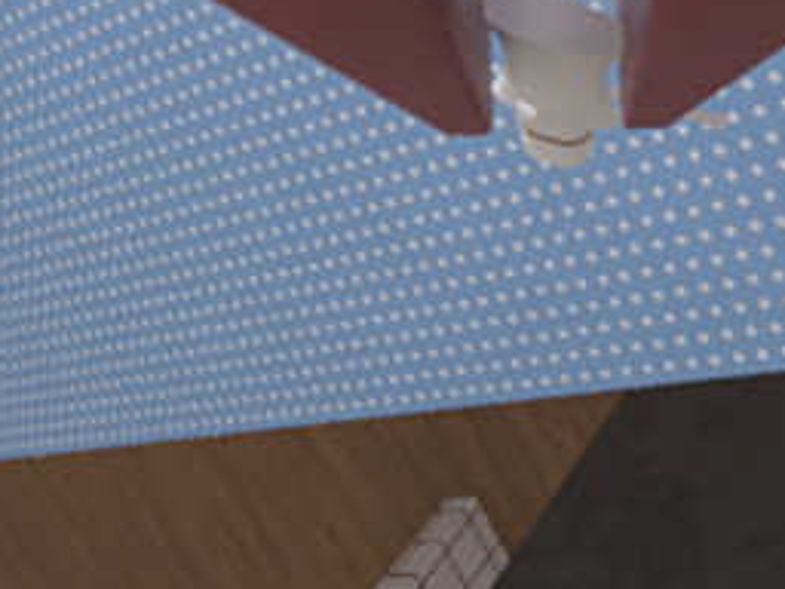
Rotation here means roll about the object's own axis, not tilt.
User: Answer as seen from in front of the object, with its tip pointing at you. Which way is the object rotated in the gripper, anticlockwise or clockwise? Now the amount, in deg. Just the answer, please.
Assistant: Anticlockwise, 18°
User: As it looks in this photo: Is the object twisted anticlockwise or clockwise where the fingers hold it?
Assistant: Clockwise
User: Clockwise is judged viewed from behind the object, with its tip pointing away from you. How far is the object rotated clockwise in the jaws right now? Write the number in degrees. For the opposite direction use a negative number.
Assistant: +18
